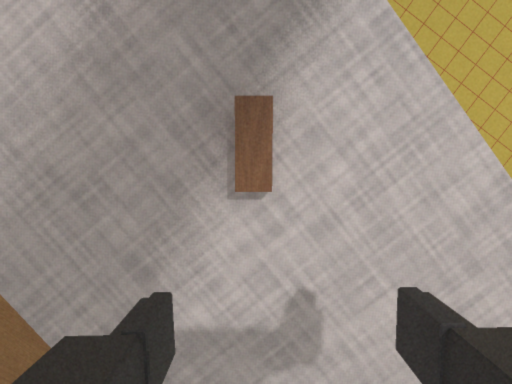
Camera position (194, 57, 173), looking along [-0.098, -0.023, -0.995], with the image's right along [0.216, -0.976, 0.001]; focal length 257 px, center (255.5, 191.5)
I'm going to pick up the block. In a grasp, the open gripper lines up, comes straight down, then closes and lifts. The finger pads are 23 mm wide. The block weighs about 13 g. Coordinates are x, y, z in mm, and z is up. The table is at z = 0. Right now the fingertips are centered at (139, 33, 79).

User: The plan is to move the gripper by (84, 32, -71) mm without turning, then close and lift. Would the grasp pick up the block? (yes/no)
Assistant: yes
